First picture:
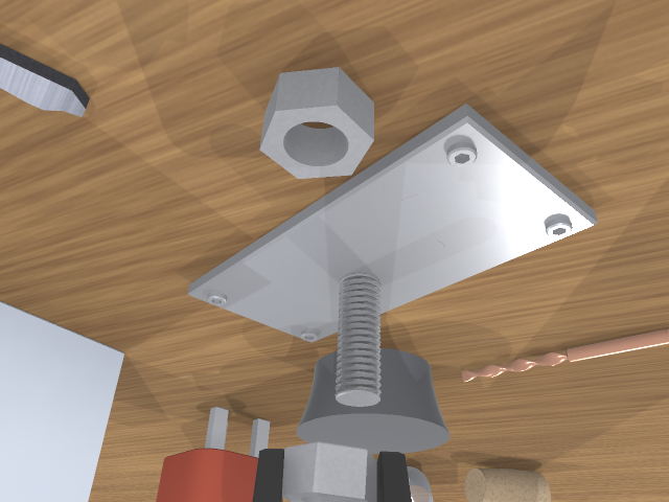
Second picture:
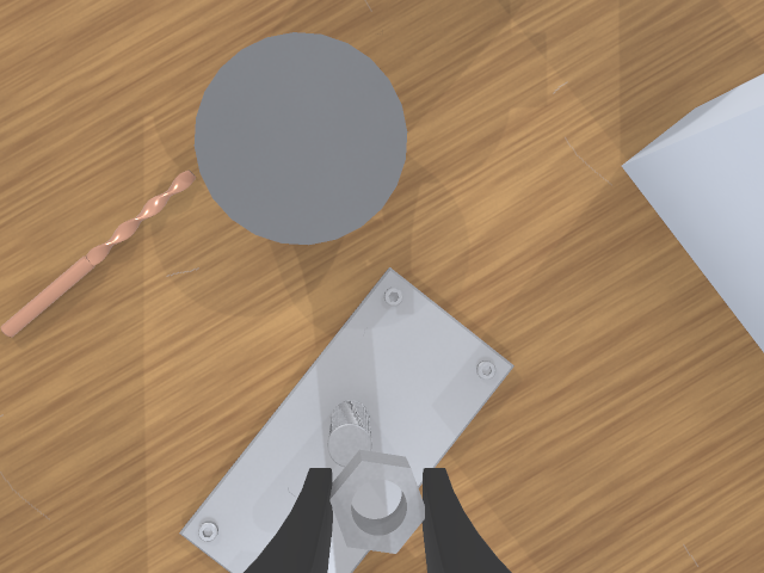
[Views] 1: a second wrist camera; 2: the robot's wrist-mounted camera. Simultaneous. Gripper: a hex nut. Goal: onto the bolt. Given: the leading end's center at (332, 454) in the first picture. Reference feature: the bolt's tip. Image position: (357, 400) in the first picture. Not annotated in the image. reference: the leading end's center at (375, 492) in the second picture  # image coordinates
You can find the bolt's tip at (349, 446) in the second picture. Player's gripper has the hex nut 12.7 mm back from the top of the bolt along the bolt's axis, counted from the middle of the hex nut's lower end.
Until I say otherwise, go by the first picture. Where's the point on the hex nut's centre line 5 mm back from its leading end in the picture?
(330, 481)
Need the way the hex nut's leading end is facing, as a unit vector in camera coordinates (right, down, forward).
[0.09, -0.84, 0.53]
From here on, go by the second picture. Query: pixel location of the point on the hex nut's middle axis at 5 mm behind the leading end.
(377, 501)
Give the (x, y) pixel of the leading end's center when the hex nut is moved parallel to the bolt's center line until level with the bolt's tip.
(373, 474)
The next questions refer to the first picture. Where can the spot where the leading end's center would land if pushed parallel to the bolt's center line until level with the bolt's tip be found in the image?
(335, 389)
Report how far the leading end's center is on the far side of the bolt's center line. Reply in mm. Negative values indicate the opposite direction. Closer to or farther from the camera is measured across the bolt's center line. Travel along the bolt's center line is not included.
-6.5
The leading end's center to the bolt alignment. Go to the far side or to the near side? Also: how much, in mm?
Far side, 6.5 mm
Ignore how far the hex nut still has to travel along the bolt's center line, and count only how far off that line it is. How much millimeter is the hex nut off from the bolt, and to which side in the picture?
4.8 mm to the left
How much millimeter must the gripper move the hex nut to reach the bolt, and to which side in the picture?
4.8 mm to the right
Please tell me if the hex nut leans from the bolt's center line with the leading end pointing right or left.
Right
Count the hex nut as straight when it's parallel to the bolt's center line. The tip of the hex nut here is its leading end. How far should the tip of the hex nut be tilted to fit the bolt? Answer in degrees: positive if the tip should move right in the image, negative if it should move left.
-2.7°
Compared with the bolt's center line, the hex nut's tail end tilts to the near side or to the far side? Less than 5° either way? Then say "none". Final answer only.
none
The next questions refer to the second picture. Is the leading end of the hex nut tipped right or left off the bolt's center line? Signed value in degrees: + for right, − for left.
-2.7
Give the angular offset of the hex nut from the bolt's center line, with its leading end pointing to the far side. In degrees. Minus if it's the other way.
0.0
